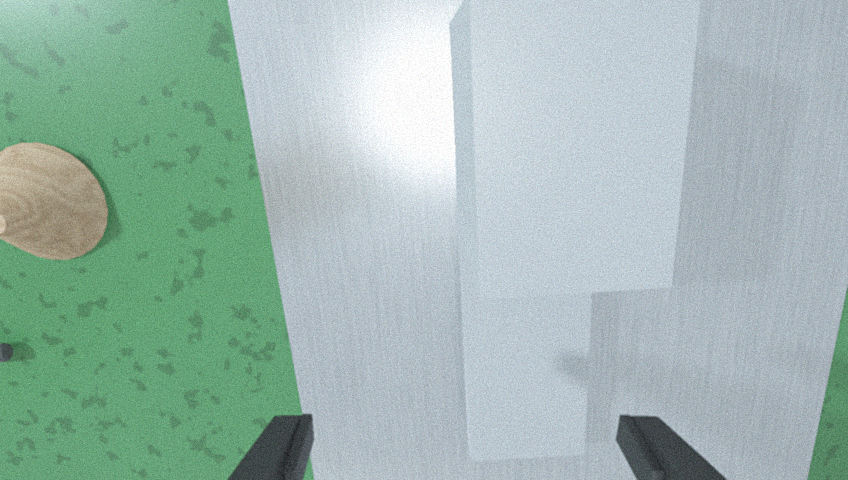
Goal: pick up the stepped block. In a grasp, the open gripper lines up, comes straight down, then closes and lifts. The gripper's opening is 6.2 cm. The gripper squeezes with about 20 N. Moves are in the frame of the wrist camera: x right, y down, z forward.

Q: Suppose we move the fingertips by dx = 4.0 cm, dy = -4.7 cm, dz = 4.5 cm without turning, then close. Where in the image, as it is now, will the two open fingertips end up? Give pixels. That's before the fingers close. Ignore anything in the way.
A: (484, 208) and (696, 209)

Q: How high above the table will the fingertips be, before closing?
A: 3.9 cm

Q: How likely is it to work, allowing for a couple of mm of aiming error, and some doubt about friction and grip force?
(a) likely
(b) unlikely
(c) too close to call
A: b
